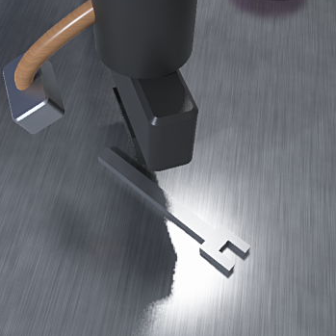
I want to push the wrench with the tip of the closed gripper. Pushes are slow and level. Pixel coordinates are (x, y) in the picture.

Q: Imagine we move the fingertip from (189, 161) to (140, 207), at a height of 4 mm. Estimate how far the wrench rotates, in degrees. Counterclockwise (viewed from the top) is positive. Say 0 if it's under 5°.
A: 26
